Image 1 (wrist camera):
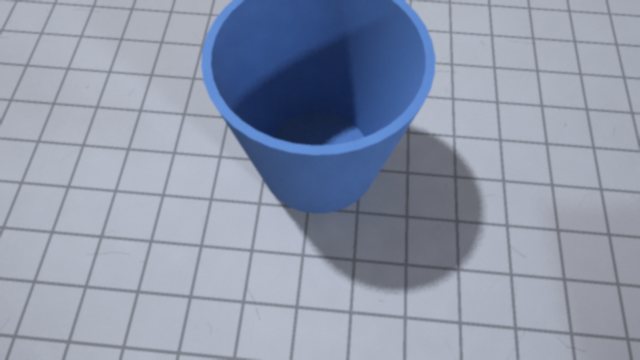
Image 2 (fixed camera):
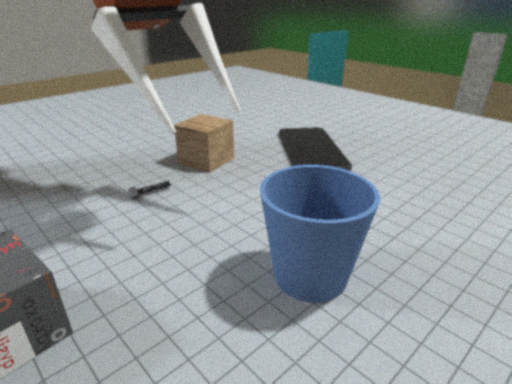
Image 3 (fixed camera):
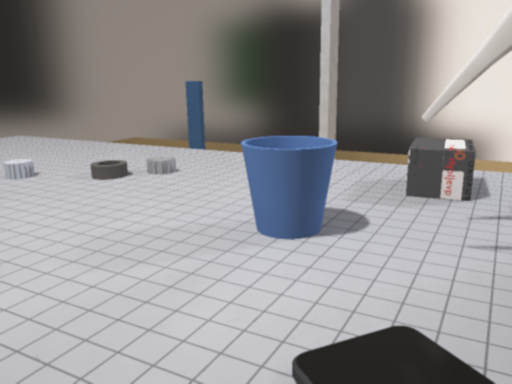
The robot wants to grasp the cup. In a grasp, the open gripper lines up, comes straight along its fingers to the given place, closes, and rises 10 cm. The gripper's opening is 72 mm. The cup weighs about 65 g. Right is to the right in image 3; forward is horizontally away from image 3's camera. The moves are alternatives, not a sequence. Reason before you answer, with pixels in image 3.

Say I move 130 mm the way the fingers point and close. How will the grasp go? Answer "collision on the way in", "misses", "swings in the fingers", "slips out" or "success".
Open fingertips: (308, 238) and (330, 214)
Their height above the table: 6 mm
Way in: clear.
The fingers overlap it by 5 mm from their tips.
They meet a corner or a slope.
That's too steep for friction to hold.
Answer: slips out

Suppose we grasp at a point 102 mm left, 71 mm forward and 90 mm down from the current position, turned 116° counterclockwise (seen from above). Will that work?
Open fingertips: (252, 205) and (325, 203)
Their height above the table: 16 mm
Way in: clear.
The fingers overlap it by 16 mm from their tips.
They only catch its edge, so the first finger pushes it aside.
Answer: No.
